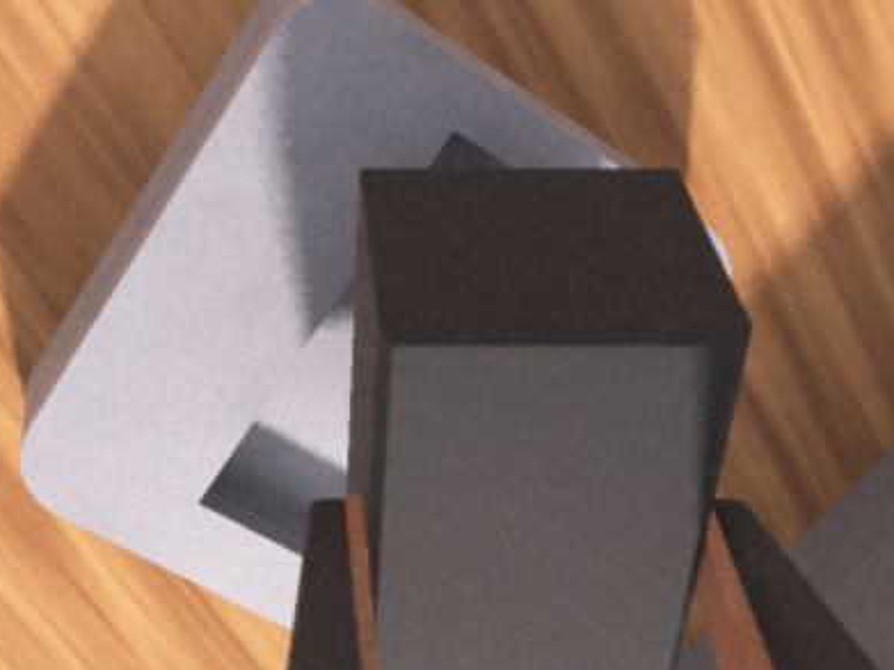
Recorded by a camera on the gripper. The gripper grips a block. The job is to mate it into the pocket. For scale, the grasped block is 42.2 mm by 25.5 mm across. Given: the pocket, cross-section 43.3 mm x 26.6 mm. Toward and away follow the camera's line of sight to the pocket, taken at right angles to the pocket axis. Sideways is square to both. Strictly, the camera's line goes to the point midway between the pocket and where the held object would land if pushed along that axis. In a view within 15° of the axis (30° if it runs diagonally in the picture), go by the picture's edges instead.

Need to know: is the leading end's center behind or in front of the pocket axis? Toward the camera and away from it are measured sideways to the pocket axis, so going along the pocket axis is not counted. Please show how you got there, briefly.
Leading end at (493, 384), pocket at (432, 392)
Gap along the axis ≈ 10.5 mm
Pushed straight in, it lands at (469, 338)
Its miss has a component of 32.5 px toward the viewer
Scale that way ≈ 9.37 px/mm
Offset = 32.5 / 9.37 = 3.5 mm
Answer: in front
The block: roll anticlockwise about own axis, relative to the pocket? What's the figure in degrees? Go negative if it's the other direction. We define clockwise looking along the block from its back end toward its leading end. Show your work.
Across its leading end, its midline runs from (361, 384) to (625, 384)
Matched to the pocket, that would run from (385, 321) to (594, 443)
So it's rolled about 33° anticlockwise
Answer: 33
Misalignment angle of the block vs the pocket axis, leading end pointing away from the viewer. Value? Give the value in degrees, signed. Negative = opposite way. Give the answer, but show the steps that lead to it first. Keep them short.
Leading end at (493, 384)
20 mm back along its center line: (522, 519)
If it were straight, that would be at (548, 490)
The difference has a component of 17.5 px away from the viewer
At about 10.73 px/mm, that's 17.5 / 10.73 = 1.6 mm
Its back end leans asin(1.6 / 20) = 5° that way, so its leading end points toward the viewer
Answer: -5
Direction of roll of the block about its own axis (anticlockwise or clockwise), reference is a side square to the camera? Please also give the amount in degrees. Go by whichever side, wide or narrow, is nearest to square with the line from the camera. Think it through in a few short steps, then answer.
Across its leading end, its midline runs from (361, 384) to (625, 384)
Square to the camera, that would run from (364, 413) to (625, 354)
So it's rolled about 15° clockwise
Answer: clockwise, 15°
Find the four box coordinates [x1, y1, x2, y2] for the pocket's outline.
[197, 130, 679, 614]
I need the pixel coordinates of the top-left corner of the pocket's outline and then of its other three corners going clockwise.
(453, 130), (679, 276), (414, 614), (197, 503)
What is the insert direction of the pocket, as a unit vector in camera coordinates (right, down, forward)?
[-0.09, -0.50, 0.86]
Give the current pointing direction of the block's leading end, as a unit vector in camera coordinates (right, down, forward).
[0.00, -0.62, 0.79]
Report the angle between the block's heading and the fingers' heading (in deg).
0°
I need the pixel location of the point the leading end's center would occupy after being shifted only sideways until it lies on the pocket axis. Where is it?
(453, 440)
